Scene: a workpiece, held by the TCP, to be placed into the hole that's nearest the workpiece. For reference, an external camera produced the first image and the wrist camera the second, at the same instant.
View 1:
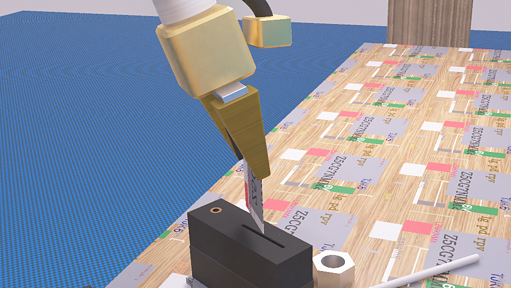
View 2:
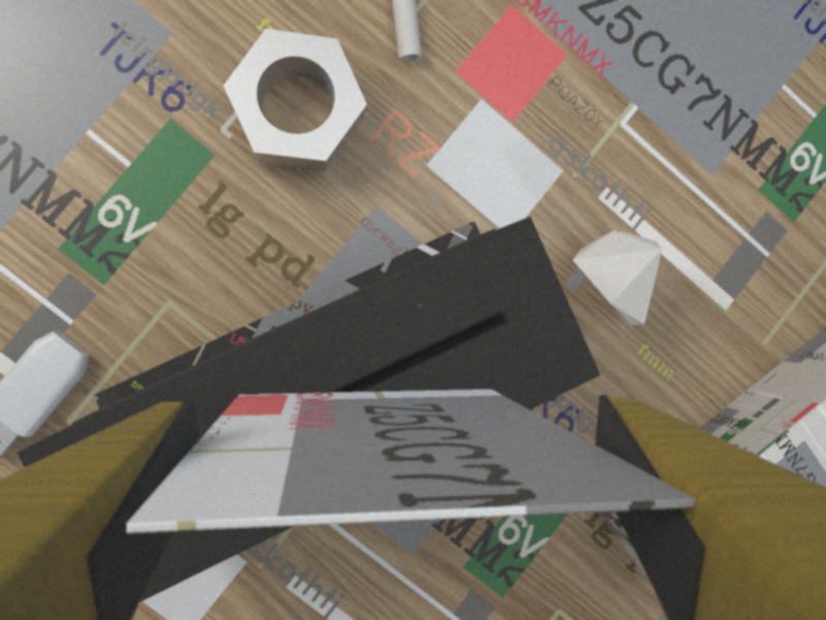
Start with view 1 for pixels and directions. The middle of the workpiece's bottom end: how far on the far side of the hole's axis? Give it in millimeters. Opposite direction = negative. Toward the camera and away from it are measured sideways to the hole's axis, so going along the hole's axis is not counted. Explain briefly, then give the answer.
Tip at [254, 219], hole at [262, 235]
Gap along the axis ≈ 12.9 mm
Pushed straight in, it lands at [255, 231]
Its miss has a component of 3.8 px to the far side
Scale that way ≈ 0.57 px/mm
Offset = 3.8 / 0.57 = 6.7 mm
=> 6.7
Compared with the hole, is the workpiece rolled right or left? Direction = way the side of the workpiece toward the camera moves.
Left
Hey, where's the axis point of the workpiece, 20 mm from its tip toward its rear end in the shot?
[253, 199]
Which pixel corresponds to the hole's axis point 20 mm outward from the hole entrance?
[261, 215]
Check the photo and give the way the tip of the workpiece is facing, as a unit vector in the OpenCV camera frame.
[0.04, 0.92, 0.38]
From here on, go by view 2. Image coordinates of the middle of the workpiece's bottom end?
[368, 394]
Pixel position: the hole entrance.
[399, 367]
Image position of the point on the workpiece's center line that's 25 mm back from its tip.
[376, 412]
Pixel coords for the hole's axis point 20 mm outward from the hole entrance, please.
[409, 376]
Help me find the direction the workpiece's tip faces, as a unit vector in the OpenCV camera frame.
[-0.13, -0.02, 0.99]
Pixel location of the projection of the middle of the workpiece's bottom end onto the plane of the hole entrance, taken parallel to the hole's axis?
[364, 386]
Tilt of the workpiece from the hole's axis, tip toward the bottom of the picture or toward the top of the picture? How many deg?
0°
